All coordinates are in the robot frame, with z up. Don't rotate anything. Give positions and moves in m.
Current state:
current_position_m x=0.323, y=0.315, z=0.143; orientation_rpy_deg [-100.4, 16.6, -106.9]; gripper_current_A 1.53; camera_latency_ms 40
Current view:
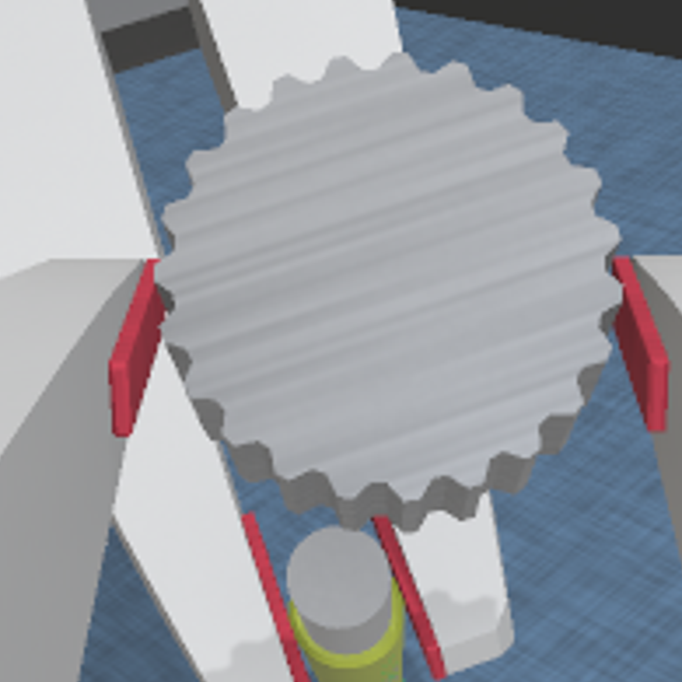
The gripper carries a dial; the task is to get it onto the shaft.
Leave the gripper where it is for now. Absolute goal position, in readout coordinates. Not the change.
x=0.323, y=0.315, z=0.143
